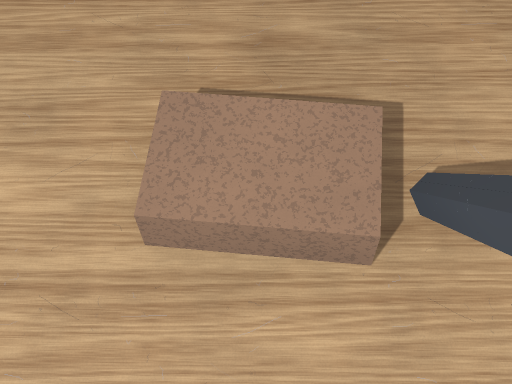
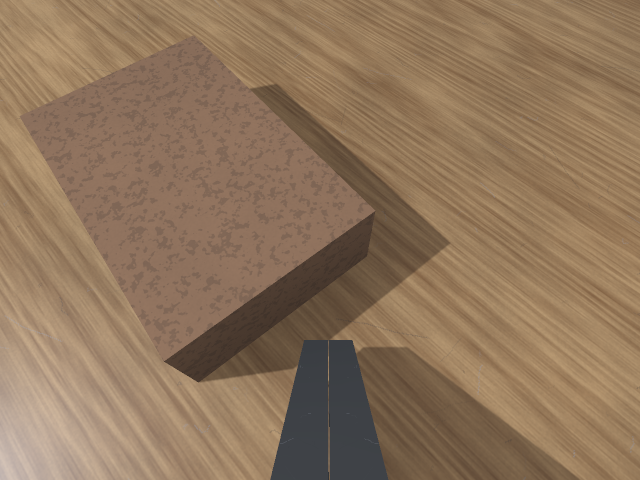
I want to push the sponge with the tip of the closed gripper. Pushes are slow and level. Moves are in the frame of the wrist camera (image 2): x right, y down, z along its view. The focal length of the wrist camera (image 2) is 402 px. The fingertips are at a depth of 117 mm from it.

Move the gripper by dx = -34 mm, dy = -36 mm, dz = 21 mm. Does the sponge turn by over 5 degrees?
No
